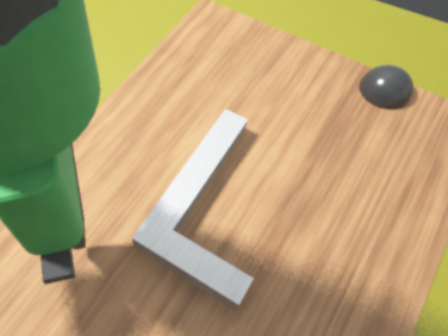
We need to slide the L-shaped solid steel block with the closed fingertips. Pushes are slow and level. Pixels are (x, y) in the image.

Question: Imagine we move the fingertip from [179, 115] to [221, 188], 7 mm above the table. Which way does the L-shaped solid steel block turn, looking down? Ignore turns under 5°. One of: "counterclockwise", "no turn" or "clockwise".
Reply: clockwise
